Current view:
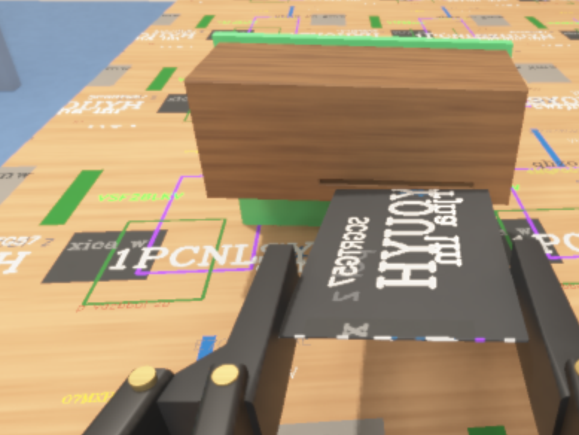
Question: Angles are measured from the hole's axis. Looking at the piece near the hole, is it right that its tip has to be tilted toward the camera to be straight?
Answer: Yes

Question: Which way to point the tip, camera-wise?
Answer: Toward the camera.

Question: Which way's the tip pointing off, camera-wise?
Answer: Away from the camera.

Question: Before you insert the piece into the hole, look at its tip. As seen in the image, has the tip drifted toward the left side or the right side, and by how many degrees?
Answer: The right side, 2.8 degrees

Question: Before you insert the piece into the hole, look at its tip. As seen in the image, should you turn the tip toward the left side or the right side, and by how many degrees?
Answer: The left side, 2.8 degrees

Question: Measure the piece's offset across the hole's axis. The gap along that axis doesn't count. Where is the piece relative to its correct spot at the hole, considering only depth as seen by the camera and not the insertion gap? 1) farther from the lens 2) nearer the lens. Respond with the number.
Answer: 1

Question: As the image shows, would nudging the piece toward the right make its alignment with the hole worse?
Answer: Yes

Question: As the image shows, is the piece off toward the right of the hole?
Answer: Yes

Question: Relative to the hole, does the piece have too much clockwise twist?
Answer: No.

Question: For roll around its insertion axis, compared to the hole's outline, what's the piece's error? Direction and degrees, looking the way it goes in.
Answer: Counterclockwise 3.1°

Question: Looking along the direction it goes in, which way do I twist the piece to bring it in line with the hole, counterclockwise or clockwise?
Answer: Twist it 3.1° clockwise.
